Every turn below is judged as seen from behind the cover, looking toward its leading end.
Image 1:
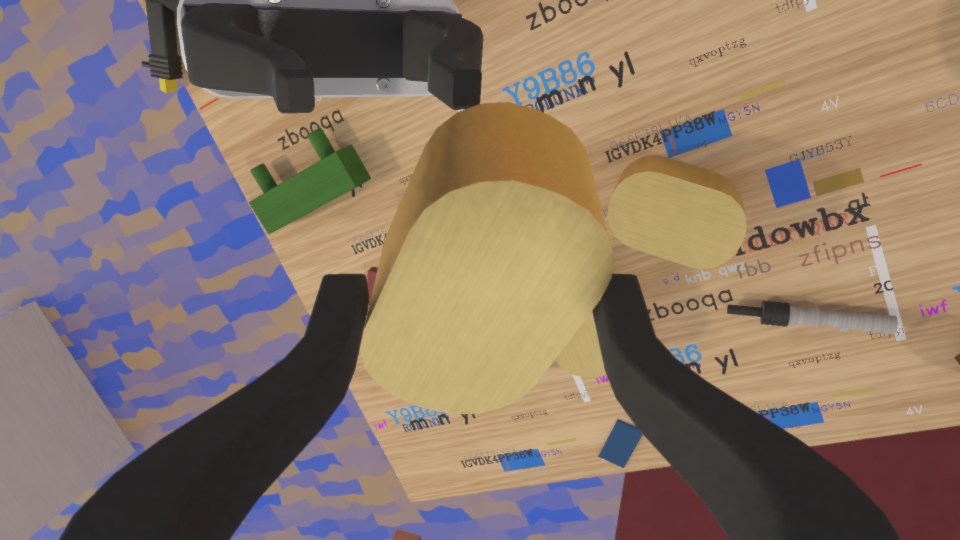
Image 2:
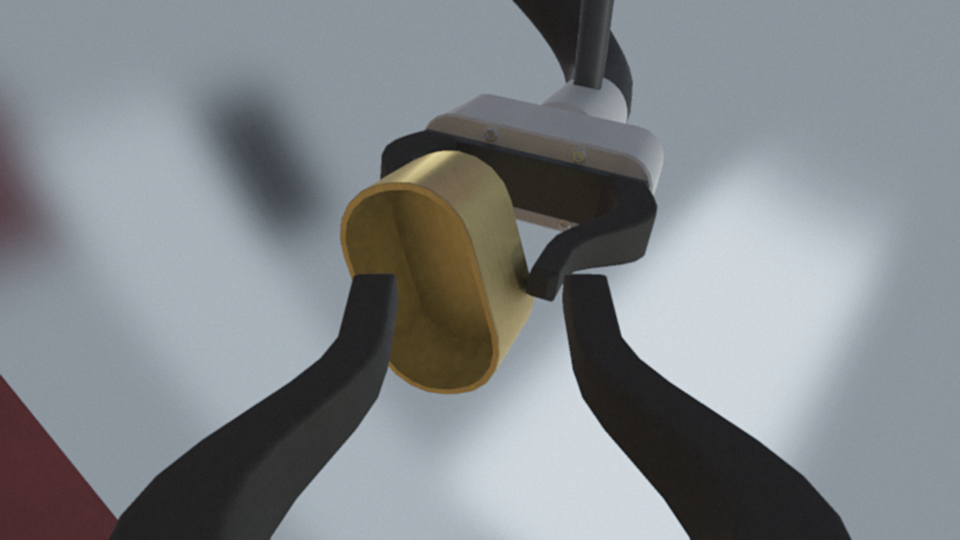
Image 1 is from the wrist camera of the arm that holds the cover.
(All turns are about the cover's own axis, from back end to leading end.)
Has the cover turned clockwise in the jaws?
yes
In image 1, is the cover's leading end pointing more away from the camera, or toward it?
away
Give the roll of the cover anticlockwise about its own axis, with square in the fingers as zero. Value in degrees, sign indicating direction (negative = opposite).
-24.0
